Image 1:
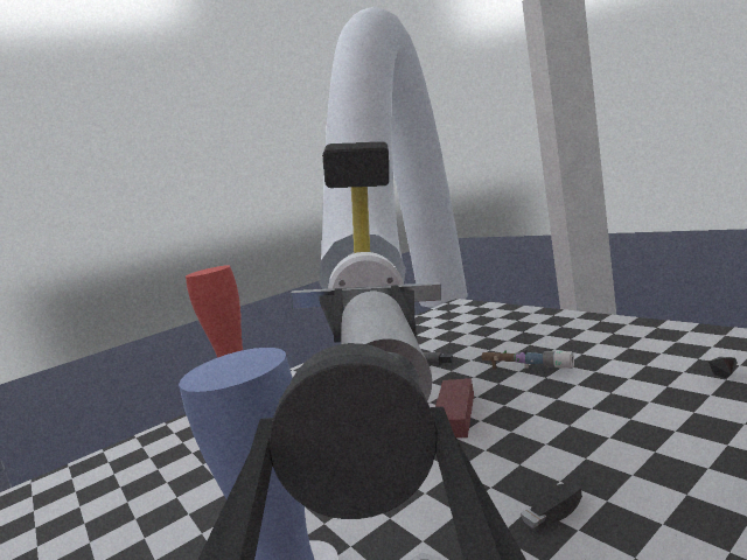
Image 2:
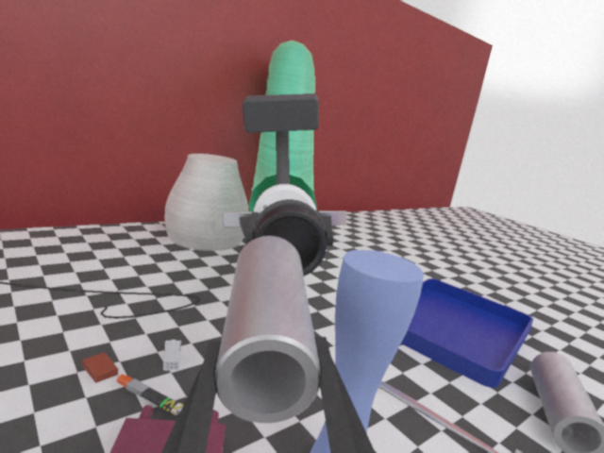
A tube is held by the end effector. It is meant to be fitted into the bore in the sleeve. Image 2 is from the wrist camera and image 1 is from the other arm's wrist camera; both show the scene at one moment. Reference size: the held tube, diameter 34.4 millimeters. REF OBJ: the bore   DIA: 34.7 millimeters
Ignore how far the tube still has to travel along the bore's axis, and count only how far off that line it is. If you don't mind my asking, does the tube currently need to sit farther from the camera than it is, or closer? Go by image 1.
closer
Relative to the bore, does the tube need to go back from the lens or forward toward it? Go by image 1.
Forward toward the lens, 3 mm.
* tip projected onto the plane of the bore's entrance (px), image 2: (269, 250)
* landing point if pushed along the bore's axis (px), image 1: (392, 410)
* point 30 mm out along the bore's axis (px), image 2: (293, 267)
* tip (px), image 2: (269, 266)
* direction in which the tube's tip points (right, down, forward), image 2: [-0.07, -0.31, 0.95]
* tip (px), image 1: (386, 383)
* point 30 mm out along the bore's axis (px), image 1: (351, 374)
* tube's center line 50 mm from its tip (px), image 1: (377, 343)
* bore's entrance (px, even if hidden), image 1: (352, 407)
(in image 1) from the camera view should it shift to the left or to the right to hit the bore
to the left
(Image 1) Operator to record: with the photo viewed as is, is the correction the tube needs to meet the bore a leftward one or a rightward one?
Leftward
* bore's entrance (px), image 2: (290, 246)
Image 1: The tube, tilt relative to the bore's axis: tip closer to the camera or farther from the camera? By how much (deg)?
0°
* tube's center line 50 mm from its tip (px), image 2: (268, 314)
